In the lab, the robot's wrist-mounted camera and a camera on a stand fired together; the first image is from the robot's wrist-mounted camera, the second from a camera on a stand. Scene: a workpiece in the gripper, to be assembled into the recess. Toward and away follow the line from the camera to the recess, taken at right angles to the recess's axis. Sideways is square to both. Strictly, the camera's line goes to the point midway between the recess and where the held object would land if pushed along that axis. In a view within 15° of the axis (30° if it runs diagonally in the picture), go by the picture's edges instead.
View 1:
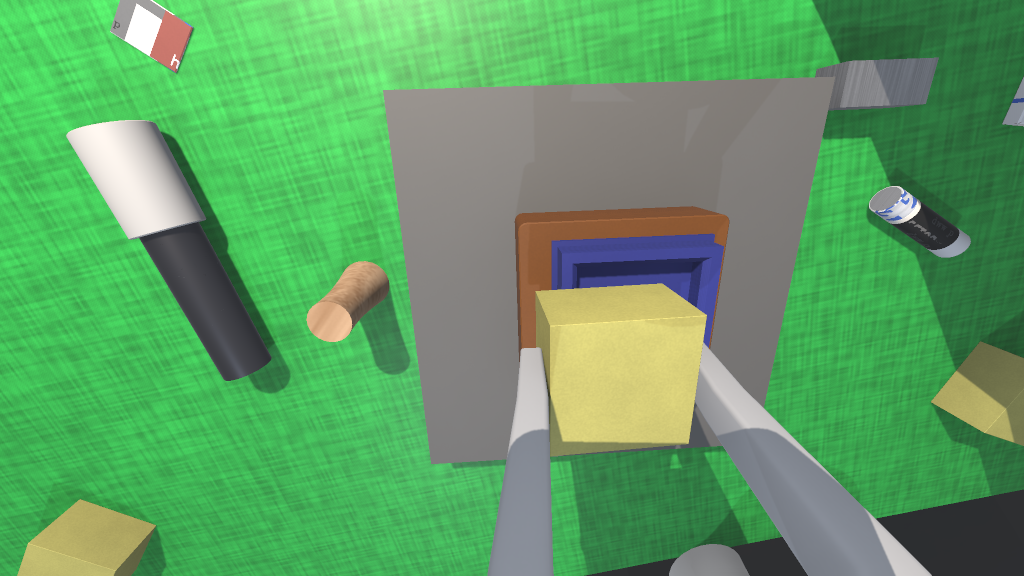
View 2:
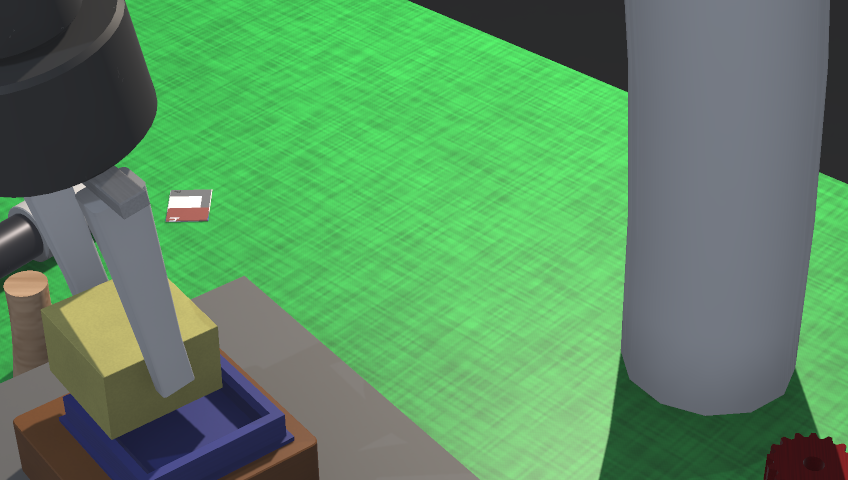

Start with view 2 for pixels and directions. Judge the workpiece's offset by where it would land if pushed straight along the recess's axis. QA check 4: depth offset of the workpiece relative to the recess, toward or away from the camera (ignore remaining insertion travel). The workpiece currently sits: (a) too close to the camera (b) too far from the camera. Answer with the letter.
b
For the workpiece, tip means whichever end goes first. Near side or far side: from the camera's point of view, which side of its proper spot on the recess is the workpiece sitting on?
Far side
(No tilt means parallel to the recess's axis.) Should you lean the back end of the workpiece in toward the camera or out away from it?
away
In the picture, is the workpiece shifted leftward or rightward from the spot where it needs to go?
It's shifted leftward.
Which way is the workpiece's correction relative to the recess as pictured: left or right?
Right
